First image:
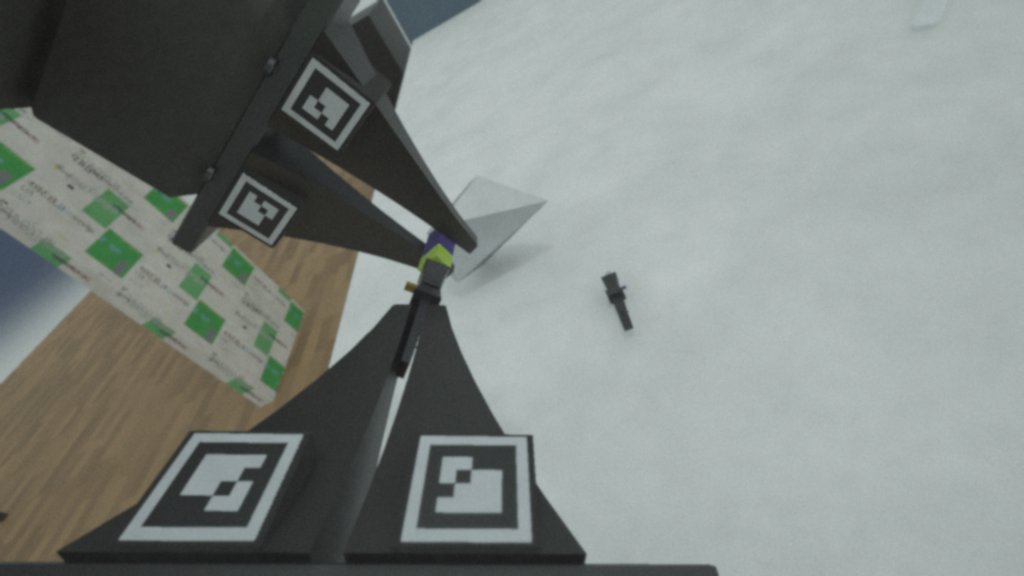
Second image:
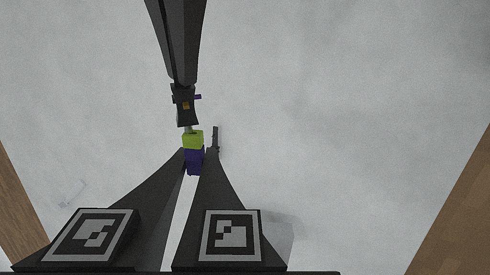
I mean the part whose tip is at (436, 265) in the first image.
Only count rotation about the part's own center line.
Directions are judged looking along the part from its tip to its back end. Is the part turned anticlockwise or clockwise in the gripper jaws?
anticlockwise
